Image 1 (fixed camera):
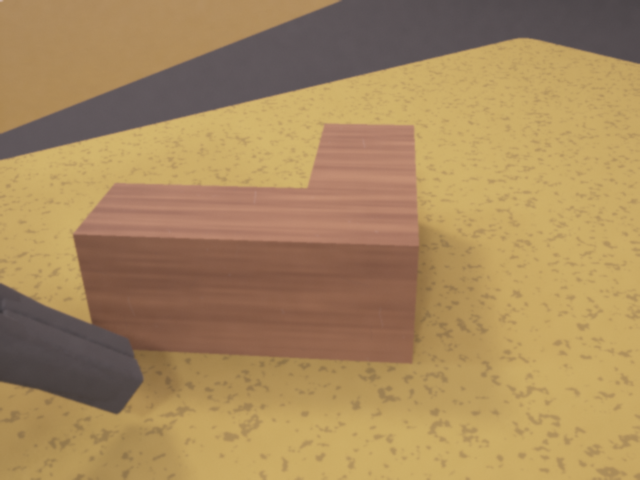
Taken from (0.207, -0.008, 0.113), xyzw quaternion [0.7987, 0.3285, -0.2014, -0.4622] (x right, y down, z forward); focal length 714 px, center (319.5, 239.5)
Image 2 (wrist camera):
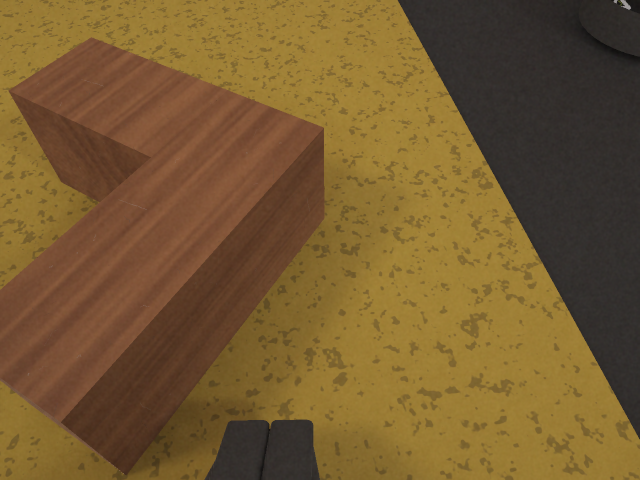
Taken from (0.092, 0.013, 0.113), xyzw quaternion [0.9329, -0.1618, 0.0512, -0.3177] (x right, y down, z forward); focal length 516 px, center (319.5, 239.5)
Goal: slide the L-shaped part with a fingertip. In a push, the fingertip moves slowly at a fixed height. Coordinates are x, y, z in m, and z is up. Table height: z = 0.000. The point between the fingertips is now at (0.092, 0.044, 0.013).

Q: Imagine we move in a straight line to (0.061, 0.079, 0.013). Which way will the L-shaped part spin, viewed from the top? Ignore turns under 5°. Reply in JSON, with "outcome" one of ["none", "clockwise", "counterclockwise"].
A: {"outcome": "clockwise"}

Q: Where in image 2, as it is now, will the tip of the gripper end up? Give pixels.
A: (84, 335)

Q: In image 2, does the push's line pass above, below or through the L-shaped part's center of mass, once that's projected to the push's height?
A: Below it

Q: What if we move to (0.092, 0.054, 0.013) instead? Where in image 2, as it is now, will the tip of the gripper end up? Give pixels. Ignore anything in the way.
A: (256, 394)
